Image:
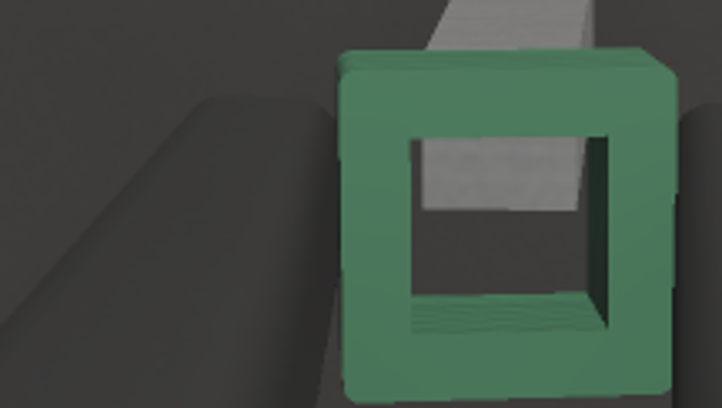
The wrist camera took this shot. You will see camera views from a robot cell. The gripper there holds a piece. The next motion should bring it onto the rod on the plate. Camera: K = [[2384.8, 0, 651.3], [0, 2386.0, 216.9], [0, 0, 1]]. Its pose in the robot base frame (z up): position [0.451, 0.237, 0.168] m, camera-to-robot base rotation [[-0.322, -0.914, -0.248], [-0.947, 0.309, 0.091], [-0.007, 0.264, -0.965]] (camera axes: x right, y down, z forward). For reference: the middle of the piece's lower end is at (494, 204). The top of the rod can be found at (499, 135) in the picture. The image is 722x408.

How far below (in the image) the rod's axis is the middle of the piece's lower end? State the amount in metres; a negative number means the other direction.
0.0012

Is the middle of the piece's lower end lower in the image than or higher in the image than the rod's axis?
Lower

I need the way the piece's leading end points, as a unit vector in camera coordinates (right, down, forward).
[-0.15, -0.18, 0.97]

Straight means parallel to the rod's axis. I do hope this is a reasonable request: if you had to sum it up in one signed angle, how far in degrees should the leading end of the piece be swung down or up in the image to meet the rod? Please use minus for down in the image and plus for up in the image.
+5°

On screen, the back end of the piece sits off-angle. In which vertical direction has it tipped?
Up

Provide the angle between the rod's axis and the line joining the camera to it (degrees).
14°

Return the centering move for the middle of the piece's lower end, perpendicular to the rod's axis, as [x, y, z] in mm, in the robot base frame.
[1.2, 0.1, 0.0]

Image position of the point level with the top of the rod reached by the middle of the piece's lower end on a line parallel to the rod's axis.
(508, 155)

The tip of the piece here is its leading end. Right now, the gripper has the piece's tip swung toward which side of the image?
Left

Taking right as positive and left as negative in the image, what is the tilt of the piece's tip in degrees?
-9°

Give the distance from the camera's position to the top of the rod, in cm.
13.3 cm
